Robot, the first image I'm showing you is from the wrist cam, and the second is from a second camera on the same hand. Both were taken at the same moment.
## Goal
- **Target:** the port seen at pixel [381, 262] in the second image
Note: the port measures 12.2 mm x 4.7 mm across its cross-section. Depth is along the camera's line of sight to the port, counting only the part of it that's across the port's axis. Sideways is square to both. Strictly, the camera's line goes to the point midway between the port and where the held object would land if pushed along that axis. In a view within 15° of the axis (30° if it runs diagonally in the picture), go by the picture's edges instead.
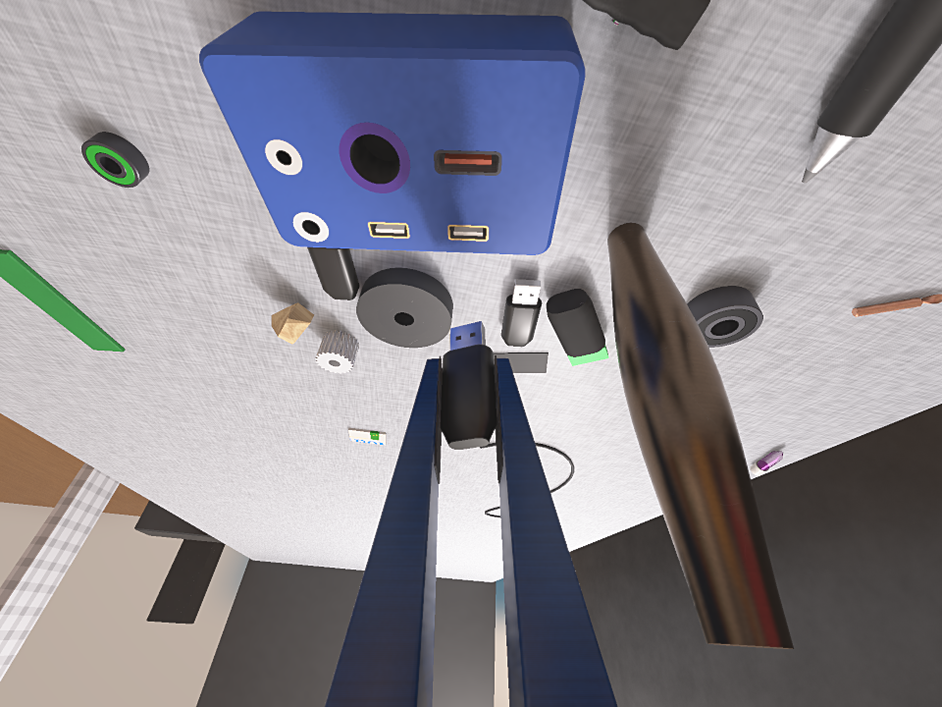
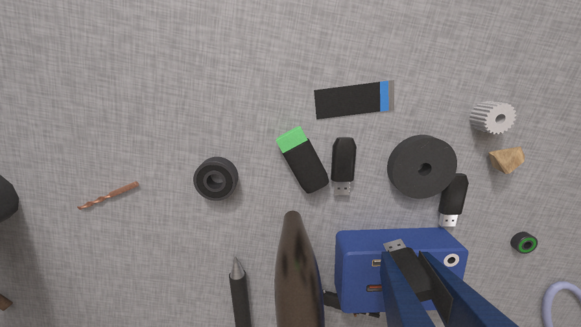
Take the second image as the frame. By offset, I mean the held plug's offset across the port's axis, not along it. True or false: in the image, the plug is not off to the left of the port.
True
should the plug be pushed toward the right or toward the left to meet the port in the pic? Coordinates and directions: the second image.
toward the left
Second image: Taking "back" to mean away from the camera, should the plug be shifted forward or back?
back
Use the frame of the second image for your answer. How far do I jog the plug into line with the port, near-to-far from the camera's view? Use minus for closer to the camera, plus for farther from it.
+24.7 mm
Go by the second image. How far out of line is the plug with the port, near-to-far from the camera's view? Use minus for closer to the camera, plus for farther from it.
-24.7 mm
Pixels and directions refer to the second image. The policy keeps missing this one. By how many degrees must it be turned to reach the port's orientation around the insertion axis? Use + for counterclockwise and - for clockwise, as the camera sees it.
-20°
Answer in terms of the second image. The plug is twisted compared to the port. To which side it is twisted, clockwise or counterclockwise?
Counterclockwise
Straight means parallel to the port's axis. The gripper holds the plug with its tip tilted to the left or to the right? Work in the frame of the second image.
The tip is tilted to the right.
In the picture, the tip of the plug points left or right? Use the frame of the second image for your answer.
right
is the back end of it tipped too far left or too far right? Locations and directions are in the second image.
left
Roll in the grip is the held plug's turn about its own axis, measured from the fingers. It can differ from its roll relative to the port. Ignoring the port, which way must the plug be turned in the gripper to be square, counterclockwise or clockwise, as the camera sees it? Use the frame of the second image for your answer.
It must be turned clockwise in the gripper.
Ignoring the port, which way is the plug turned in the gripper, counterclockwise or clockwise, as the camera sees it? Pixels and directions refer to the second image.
It's turned counterclockwise in the gripper.
